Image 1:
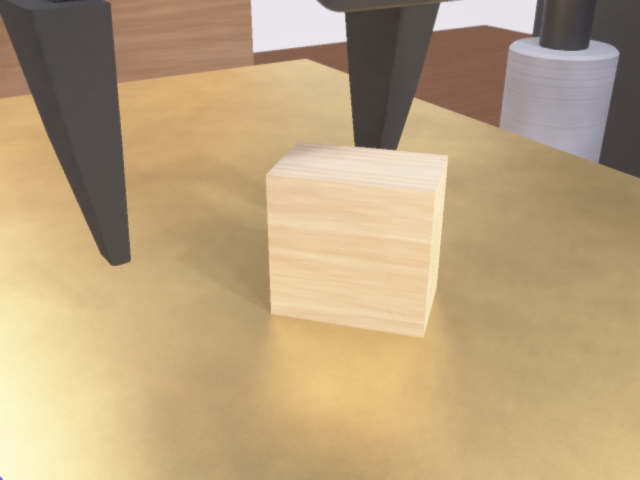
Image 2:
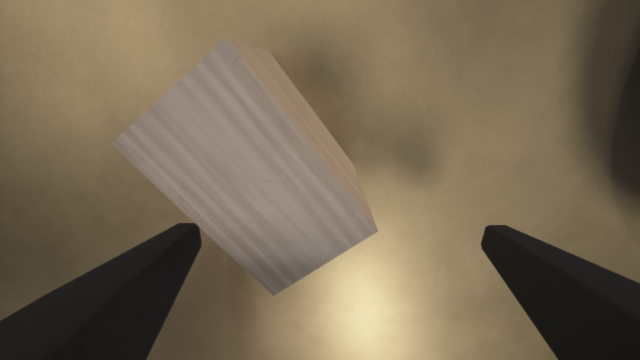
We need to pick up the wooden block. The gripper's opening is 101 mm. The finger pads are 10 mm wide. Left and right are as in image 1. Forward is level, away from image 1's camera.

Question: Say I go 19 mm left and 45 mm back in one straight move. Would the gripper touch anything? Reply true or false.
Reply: true
